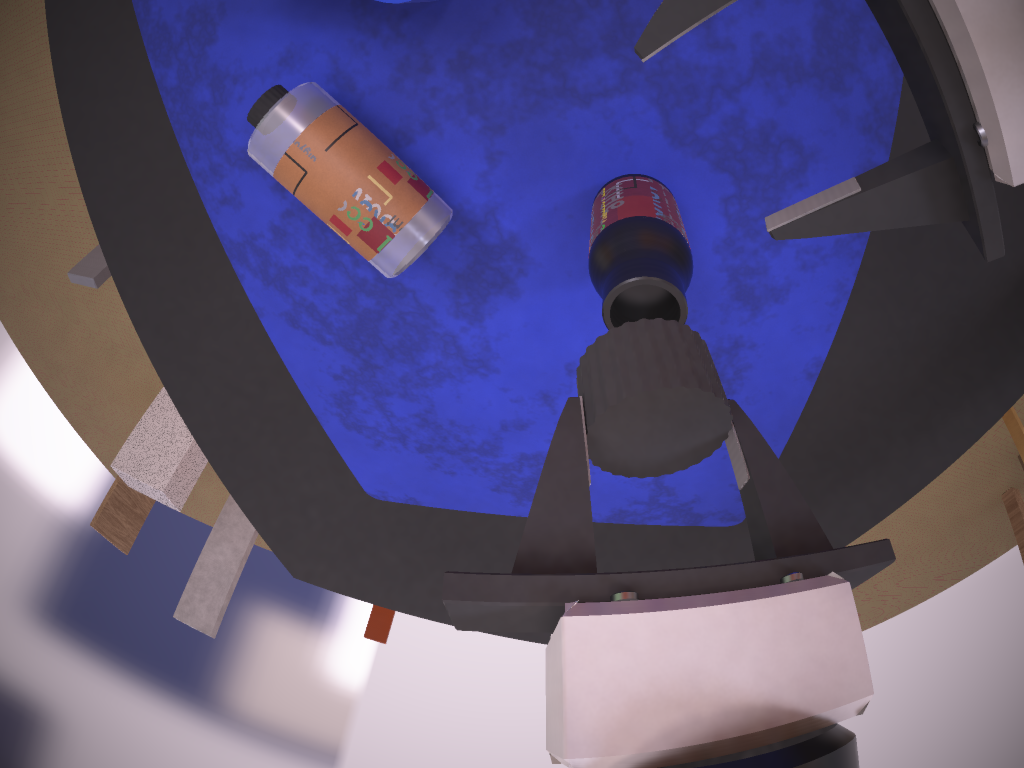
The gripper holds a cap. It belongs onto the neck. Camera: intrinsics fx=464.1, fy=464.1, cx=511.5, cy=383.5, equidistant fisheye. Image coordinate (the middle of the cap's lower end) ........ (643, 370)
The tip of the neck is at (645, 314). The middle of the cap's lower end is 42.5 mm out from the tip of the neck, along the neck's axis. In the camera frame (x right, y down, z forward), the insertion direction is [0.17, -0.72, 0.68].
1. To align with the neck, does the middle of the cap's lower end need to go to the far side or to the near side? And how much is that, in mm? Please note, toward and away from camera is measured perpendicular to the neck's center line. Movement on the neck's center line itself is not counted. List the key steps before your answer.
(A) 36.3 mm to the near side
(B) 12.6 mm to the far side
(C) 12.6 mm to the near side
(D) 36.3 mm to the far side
Leading end at (643, 370), neck at (645, 314)
Gap along the axis ≈ 42.5 mm
Pushed straight on, it lands at (638, 286)
Its miss has a component of 28.7 px to the near side
Scale that way ≈ 2.27 px/mm
Offset = 28.7 / 2.27 = 12.6 mm
Final answer: B
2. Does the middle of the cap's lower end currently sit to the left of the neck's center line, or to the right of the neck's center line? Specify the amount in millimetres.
Left, 1.6 mm
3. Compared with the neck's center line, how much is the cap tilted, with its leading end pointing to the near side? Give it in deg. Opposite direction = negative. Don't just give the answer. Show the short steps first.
If it were straight, the cap would be seen about 44° from end-on
It's seen about 48° from end-on
Its rear end leans 48 - 44 = 4° to the far side, so its leading end points to the near side
Final answer: 4
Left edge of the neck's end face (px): (604, 317)
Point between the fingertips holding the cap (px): (652, 403)
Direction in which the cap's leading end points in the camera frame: [0.01, -0.74, 0.67]
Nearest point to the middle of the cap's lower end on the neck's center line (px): (650, 400)
